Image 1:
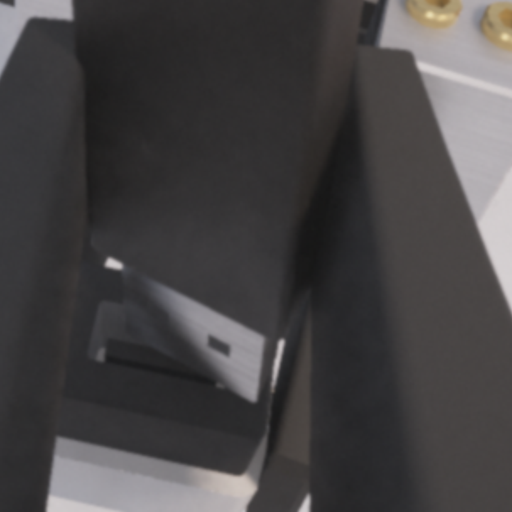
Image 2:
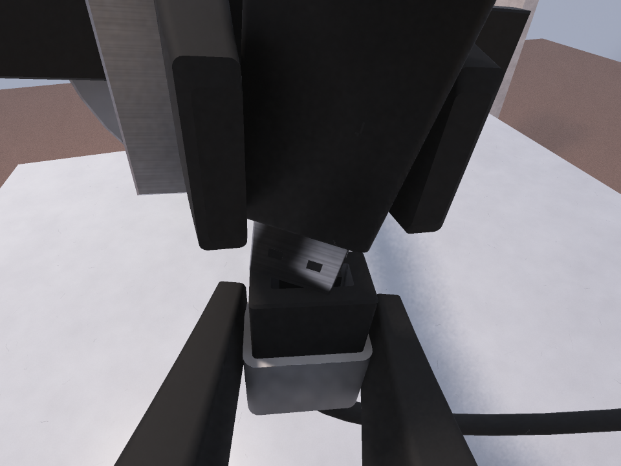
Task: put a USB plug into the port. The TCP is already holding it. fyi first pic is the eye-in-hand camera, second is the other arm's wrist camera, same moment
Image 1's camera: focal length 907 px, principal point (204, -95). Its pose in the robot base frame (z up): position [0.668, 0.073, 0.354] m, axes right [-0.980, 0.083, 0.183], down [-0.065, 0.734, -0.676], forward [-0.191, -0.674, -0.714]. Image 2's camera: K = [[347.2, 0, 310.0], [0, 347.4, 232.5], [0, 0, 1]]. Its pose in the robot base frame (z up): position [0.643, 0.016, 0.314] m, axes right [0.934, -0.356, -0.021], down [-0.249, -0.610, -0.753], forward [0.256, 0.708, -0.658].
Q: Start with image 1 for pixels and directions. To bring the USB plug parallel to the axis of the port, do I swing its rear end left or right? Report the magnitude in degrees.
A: 6° right
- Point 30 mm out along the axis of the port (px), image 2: (334, 56)

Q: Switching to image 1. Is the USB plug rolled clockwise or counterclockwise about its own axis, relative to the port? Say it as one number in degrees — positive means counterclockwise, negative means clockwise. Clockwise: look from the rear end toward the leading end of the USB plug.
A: -19

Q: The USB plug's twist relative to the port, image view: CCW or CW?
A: CW
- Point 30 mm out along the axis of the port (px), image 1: (196, 171)
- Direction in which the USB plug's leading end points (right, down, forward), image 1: [-0.02, 0.81, 0.58]
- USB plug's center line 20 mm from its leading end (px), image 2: (321, 162)

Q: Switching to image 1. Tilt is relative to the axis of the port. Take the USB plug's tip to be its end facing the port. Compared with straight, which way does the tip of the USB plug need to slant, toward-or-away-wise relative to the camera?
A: Away from the camera
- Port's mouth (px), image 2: (311, 275)
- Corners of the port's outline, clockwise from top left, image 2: (270, 265), (348, 263), (354, 285), (270, 289)
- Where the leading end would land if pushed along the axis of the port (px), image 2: (292, 277)
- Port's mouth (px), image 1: (165, 343)

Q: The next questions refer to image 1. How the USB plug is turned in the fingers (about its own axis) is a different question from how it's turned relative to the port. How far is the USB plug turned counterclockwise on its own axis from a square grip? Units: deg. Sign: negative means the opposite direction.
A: -25
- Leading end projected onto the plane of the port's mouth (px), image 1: (199, 348)
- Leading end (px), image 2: (293, 271)
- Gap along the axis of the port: 1.2 mm
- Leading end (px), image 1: (200, 343)
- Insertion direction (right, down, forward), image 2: [-0.07, 0.77, 0.64]
